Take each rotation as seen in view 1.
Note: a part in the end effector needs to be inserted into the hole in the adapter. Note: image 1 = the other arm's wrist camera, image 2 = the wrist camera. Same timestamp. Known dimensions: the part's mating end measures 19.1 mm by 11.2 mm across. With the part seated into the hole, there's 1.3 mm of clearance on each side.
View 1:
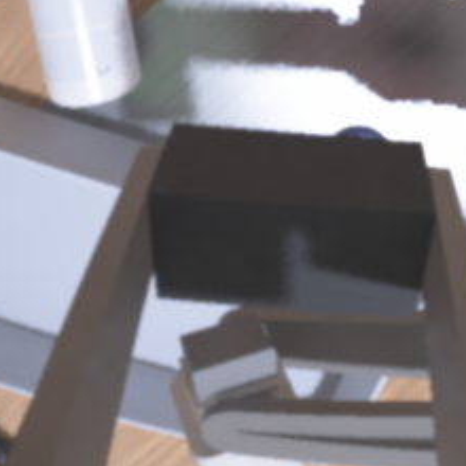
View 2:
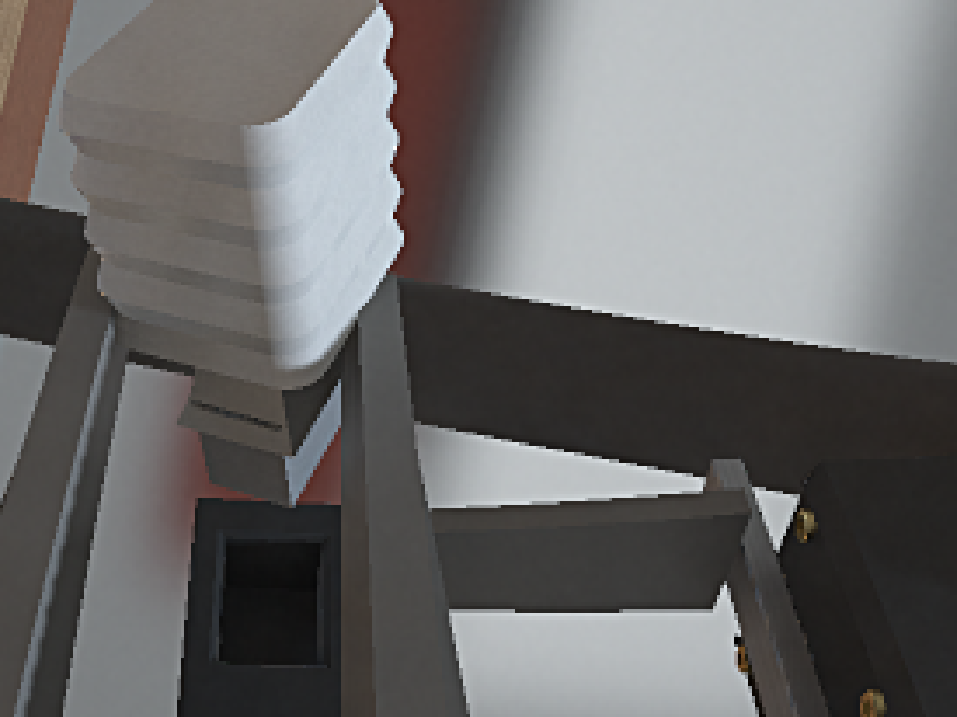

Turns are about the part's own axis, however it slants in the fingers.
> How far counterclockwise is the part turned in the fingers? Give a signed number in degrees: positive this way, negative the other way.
+23

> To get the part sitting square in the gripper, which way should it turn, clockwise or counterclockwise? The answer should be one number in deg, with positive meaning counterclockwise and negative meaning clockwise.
-23
